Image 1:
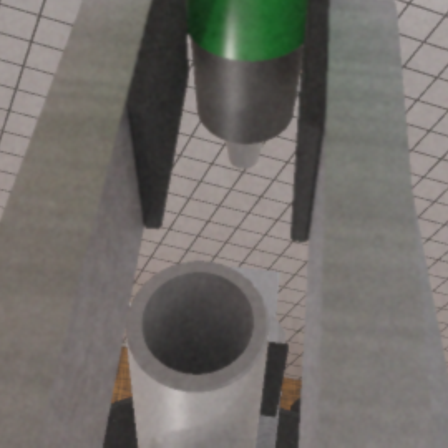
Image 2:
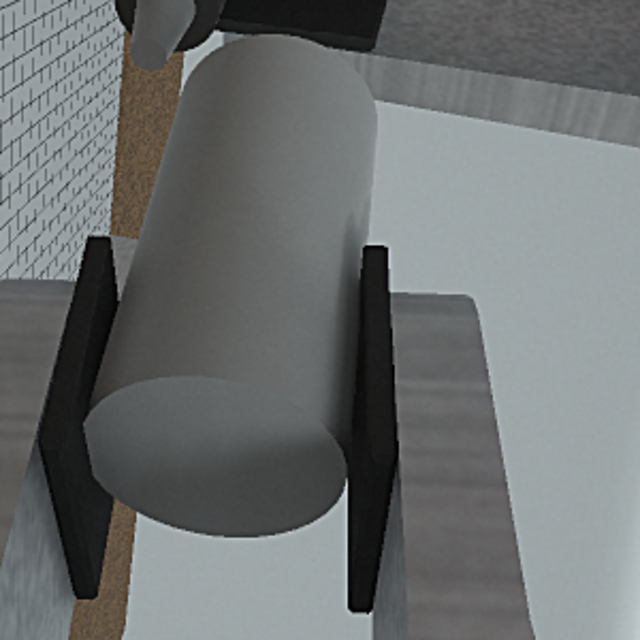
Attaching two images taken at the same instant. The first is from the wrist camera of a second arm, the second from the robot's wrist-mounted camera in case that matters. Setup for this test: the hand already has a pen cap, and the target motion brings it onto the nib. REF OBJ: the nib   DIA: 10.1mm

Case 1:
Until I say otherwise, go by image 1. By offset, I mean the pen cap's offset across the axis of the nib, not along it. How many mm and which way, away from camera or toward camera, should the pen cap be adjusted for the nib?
11.5 mm away from the camera.
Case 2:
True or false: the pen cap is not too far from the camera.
True
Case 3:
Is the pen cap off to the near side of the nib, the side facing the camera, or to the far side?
near
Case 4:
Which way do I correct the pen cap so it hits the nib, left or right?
right
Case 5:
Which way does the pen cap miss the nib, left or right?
left
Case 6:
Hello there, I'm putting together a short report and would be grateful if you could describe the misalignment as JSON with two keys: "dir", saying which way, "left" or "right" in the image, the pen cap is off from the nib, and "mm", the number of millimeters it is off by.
{"dir": "left", "mm": 4.4}
